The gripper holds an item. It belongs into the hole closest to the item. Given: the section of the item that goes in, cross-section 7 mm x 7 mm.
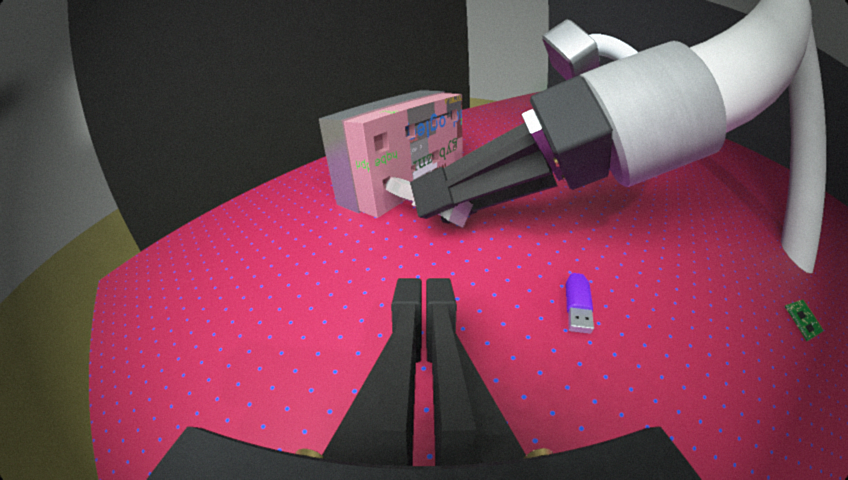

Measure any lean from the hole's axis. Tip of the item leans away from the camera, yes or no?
Yes

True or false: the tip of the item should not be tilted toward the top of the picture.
True

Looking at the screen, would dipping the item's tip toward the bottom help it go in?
Yes

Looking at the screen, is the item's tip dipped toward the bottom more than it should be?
No
